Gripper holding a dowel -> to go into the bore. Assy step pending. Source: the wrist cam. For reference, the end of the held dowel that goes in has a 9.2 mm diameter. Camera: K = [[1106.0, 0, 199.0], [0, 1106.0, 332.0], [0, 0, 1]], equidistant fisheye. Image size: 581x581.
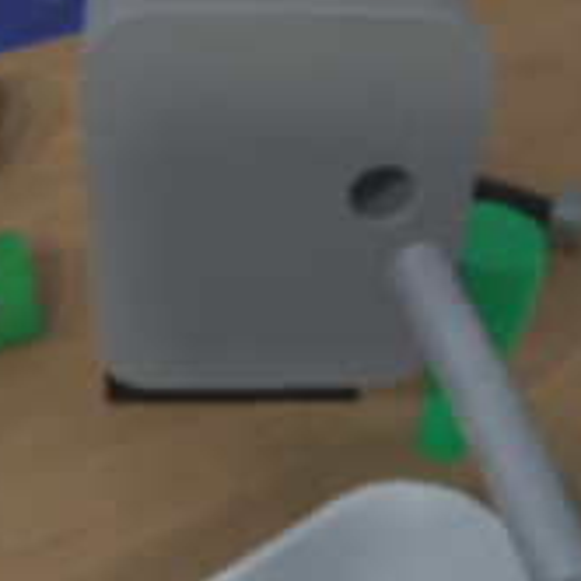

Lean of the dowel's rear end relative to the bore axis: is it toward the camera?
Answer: No
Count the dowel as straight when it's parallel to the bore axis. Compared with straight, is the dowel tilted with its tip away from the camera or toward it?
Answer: It's tilted with its tip toward the camera.
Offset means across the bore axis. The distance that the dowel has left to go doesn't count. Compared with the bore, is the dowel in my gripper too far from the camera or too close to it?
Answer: It's too close to the camera.
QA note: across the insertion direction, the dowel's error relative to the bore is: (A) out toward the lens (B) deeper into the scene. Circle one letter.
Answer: A
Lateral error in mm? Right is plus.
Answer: 2.2 mm
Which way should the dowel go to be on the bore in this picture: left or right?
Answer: left
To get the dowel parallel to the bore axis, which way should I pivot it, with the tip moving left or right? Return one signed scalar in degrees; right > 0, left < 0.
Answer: 9.3
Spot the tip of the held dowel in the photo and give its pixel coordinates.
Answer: (415, 263)
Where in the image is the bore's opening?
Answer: (383, 196)
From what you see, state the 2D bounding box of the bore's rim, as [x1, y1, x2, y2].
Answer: [349, 169, 416, 222]
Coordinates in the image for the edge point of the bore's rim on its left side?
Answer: (350, 205)
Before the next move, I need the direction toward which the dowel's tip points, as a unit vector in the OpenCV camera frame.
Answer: [-0.24, -0.75, 0.62]
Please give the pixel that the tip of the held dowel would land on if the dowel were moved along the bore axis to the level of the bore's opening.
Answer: (390, 173)
